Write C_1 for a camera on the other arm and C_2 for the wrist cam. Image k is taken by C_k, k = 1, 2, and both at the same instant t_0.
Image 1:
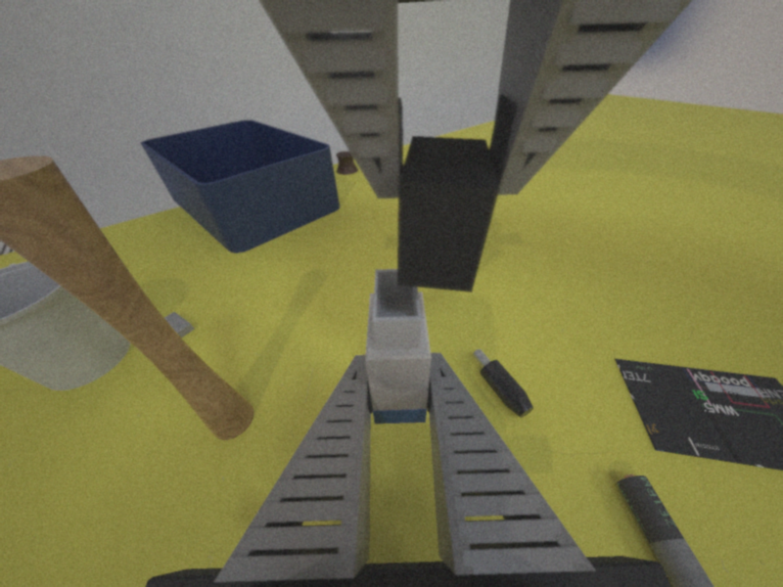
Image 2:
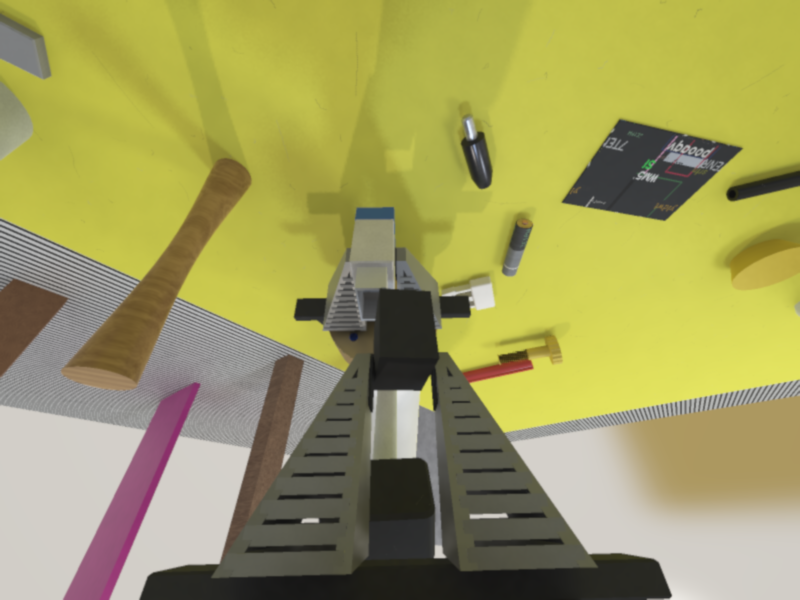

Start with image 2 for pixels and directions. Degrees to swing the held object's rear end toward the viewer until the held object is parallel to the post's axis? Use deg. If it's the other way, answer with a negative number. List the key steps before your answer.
Leading end at (399, 311)
20 mm back along its center line: (402, 363)
If it were straight, that would be at (400, 361)
The difference has a component of 1.5 px away from the viewer
At about 1.51 px/mm, that's 1.5 / 1.51 = 1.0 mm
Its rear end leans asin(1.0 / 20) = 3° that way, so its leading end points toward the viewer
Final answer: 3

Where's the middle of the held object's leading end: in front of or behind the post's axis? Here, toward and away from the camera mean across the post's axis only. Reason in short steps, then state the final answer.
Image 2: leading end at (399, 311), post at (372, 305)
Image 1: leading end at (435, 255), post at (396, 292)
Let g be the gap along the axis, d the offset away from image 2's camera, and s the offset to the right in image 2
s ≈ 10.1 mm
In image 2 it looks 1.6 mm out along the axis: 0.78 g + 0.62 d - 0.04 s = 1.6
In image 1 it looks 9.0 mm out along the axis: 0.75 g - 0.66 d - 0.04 s = 9.0
Solving: g = 7.3 mm, d = -6.0 mm
Final answer: In front

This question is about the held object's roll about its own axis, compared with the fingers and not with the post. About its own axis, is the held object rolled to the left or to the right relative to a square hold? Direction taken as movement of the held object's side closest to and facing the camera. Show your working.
Across its leading end, its midline runs from (376, 310) to (422, 312)
Square in the fingers, that would run from (376, 312) to (423, 310)
So it's rolled about 9° to the right
Final answer: Right

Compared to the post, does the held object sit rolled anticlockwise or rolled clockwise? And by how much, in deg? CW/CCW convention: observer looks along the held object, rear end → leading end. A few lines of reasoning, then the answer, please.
Across its leading end, its midline runs from (376, 310) to (422, 312)
Matched to the post, that would run from (376, 312) to (423, 310)
So it's rolled about 9° clockwise
Final answer: 9° clockwise

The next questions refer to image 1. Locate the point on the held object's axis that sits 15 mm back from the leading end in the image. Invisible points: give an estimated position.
(443, 200)

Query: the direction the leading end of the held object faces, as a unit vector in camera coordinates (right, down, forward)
[-0.01, 0.72, 0.70]

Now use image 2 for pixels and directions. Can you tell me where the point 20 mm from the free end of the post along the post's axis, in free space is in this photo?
(369, 350)

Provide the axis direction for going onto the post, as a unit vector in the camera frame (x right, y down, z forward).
[-0.02, -0.77, 0.64]

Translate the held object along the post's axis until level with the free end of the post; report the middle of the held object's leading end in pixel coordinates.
(399, 295)

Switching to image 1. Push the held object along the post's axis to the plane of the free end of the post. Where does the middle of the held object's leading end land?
(434, 278)

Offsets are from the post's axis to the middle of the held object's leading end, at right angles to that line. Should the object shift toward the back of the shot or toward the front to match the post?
Toward the front
